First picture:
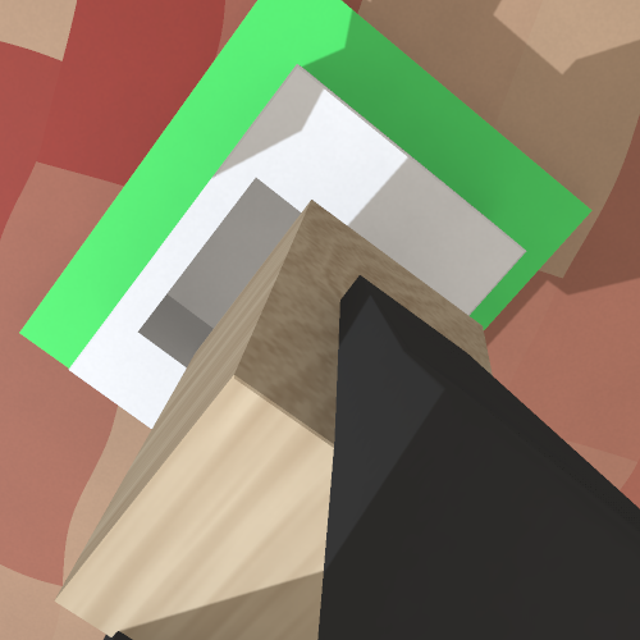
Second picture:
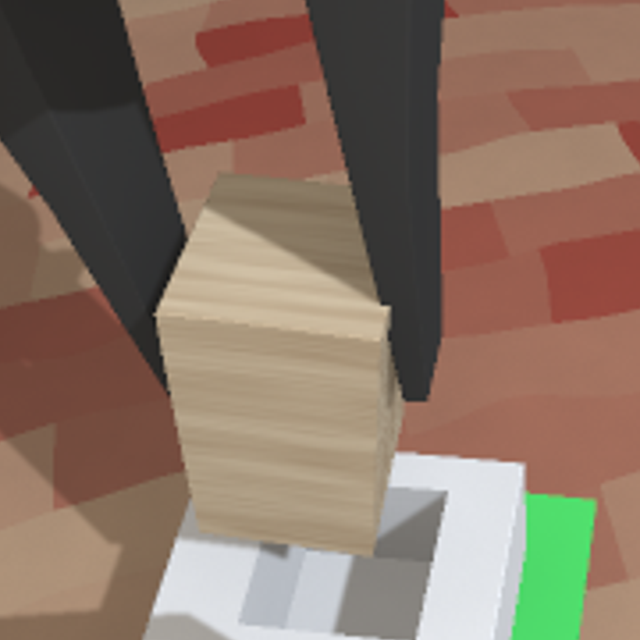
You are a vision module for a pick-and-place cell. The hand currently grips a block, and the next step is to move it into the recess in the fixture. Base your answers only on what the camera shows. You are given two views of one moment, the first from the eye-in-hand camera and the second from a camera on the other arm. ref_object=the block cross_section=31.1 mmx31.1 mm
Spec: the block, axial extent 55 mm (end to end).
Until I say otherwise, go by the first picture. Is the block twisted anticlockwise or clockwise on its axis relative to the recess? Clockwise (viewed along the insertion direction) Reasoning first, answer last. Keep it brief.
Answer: Across its tip, its midline runs from (250, 279) to (415, 397)
Matched to the recess, that would run from (252, 277) to (412, 399)
So it's rolled about 2° anticlockwise
=> Anticlockwise
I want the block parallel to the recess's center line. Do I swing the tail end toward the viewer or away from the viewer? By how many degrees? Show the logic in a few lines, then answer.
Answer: Tip at (334, 339)
50 mm back along its center line: (287, 557)
If it were straight, that would be at (341, 506)
The difference has a component of 58.7 px away from the viewer
At about 9.48 px/mm, that's 58.7 / 9.48 = 6.2 mm
Its tail end leans asin(6.2 / 50) = 7° that way, so its tip points toward the viewer
=> 7 degrees toward
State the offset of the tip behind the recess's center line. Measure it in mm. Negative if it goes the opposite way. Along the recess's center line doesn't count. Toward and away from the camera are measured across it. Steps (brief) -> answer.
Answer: The first picture: tip at (334, 339), recess at (274, 317)
The second picture: tip at (303, 473), recess at (344, 555)
Let g be the gap along the axis, d the offset away from the first picture's camera, and s the offset to the right in the first picture
s ≈ 9.8 mm
In the first picture it looks 1.5 mm out along the axis: 0.29 g + 0.95 d - 0.12 s = 1.5
In the second picture it looks 16.4 mm out along the axis: 0.57 g + 0.11 d + 0.81 s = 16.4
Solving: g = 15.2 mm, d = -1.8 mm
=> -1.8
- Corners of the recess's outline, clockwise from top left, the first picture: (255, 177), (415, 302), (291, 444), (137, 332)
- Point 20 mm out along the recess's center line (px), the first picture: (266, 355)
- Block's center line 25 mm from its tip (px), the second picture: (298, 383)
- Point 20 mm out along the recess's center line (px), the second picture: (326, 491)
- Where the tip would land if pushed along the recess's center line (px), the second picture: (318, 521)
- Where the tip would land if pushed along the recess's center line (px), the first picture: (332, 311)
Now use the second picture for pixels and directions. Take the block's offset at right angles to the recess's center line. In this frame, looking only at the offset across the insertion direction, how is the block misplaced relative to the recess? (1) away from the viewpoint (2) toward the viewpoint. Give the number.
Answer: 1
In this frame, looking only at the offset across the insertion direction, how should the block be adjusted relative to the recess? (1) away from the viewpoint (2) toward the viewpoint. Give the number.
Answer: 2
